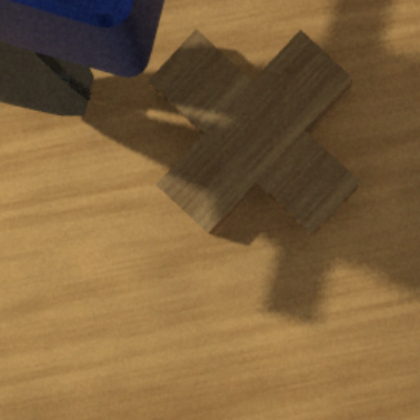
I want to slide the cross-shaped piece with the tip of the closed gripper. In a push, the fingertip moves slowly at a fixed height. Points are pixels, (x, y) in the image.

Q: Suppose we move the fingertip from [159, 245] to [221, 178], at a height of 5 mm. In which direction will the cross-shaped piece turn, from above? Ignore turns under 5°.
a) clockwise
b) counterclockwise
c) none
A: c
